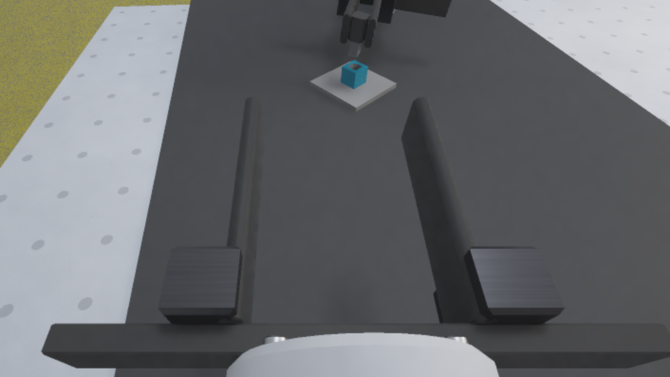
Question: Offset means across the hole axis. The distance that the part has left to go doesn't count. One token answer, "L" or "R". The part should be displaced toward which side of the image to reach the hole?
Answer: R
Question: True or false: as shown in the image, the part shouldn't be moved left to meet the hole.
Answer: True
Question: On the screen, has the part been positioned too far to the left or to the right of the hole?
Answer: It has been positioned too far to the left.
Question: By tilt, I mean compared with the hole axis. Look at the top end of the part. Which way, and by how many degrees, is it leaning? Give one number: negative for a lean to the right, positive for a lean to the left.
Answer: -3°
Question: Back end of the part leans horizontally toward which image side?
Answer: Right
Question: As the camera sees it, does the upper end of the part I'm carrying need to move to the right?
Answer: No
